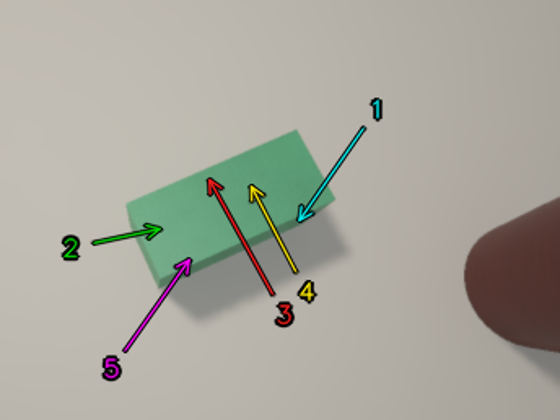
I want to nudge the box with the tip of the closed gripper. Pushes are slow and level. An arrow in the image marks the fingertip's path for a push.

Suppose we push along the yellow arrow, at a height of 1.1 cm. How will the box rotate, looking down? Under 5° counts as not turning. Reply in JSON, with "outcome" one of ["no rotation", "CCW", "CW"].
{"outcome": "CCW"}
